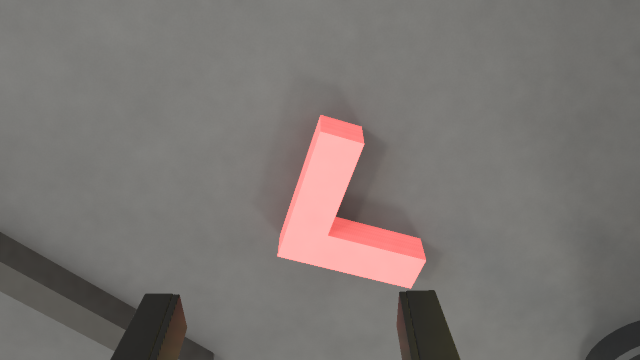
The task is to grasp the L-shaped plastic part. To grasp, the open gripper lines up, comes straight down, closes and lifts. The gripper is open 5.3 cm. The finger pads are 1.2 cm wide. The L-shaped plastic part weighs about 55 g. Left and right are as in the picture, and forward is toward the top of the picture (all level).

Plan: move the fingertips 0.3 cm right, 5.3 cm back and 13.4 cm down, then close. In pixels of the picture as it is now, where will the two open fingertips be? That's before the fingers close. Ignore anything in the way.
(263, 196) and (362, 195)

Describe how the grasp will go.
It's held firmly, and lifts cleanly.

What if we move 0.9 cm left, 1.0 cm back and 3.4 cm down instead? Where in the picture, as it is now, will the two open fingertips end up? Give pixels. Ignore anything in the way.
(187, 253) and (353, 251)

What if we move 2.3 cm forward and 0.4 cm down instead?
(173, 228) and (403, 224)

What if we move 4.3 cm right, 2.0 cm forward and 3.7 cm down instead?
(350, 168) and (533, 165)

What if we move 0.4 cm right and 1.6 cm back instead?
(205, 354) and (405, 352)
